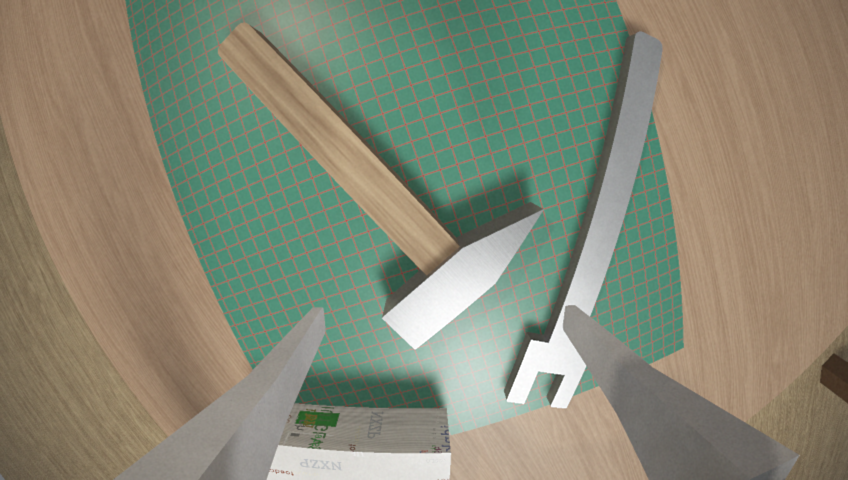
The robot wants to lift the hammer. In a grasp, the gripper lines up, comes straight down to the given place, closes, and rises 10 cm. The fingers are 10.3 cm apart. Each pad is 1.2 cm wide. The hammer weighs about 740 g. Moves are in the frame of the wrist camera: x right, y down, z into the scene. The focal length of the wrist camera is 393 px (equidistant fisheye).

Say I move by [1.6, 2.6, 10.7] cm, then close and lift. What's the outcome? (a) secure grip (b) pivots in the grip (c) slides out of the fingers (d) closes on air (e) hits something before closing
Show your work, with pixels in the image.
Open fingertips: [386, 325] and [531, 322]
Their height above the table: 0.6 cm
Way in: clear.
The fingers overlap it by 2.4 cm from their tips.
They meet a corner or a slope.
That's too steep for friction to hold.
Answer: c
